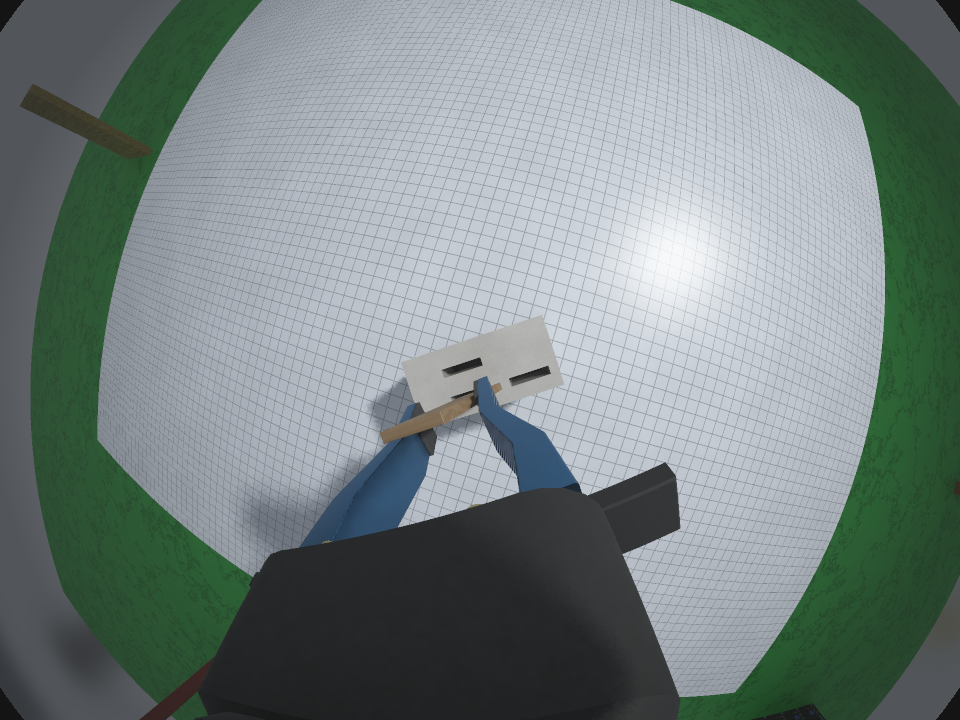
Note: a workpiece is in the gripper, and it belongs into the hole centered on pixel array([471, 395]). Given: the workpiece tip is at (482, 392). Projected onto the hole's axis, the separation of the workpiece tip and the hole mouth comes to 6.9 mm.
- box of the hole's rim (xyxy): [450, 384, 492, 405]
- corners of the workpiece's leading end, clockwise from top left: (462, 396), (499, 382), (502, 389), (465, 402)
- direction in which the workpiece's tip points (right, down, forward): [0.24, -0.03, 0.97]
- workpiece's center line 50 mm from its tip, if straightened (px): (472, 409)
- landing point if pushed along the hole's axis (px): (483, 391)
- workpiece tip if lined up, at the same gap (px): (469, 396)
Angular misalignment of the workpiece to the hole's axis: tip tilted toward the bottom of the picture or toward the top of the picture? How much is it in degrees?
down, 1.2°
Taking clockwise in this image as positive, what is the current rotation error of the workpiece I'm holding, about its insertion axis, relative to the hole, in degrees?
-3.0°
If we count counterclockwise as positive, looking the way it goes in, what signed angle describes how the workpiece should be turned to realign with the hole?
-3.0°
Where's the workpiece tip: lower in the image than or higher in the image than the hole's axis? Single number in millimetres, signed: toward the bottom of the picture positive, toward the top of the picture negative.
-2
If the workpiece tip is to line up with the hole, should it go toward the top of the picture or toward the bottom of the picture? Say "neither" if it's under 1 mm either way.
down
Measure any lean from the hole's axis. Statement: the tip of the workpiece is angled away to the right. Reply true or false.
true
